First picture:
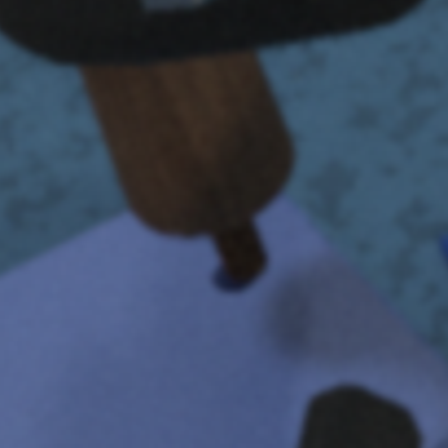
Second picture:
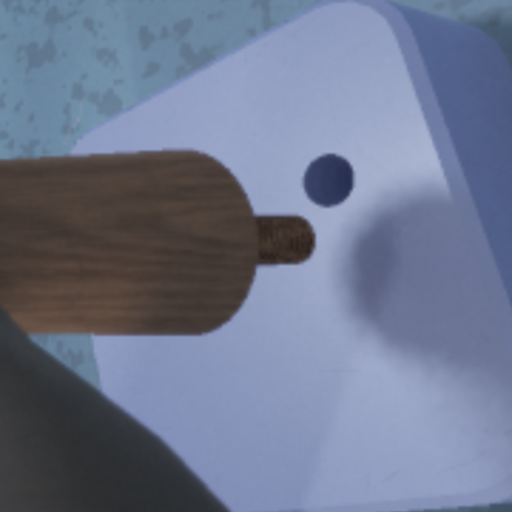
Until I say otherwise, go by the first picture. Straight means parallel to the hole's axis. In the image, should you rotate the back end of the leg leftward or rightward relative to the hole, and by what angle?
Rightward, 6°
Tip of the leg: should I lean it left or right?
Left.
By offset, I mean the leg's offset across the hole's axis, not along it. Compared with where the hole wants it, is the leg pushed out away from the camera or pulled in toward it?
Pulled in
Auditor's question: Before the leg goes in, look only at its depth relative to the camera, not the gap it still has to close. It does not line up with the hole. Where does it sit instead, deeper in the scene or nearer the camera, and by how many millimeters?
Nearer the camera, 10.5 mm
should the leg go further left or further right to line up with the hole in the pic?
further left
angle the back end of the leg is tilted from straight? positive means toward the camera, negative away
+5°
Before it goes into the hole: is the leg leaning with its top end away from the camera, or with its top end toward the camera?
toward
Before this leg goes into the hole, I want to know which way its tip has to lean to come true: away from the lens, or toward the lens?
Toward the lens
